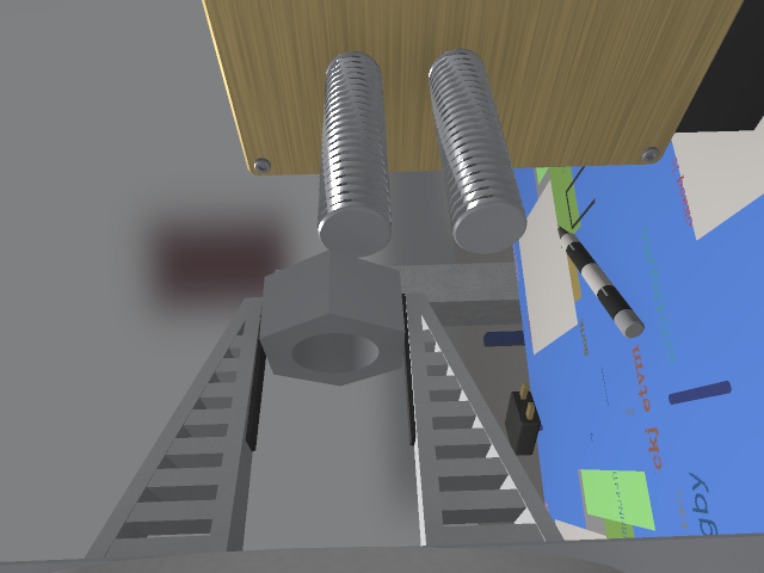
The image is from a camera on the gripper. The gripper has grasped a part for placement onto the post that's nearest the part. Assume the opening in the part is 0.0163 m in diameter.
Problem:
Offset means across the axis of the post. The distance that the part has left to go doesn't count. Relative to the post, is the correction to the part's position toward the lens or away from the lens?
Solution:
Toward the lens
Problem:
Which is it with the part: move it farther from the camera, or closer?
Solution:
Move it closer to the camera, 5.0 mm.
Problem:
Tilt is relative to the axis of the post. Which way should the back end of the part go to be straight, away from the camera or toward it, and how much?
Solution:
Toward the camera, 3 degrees.
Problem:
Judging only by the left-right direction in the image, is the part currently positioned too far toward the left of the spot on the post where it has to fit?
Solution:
Yes
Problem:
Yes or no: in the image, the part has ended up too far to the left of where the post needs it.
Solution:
Yes
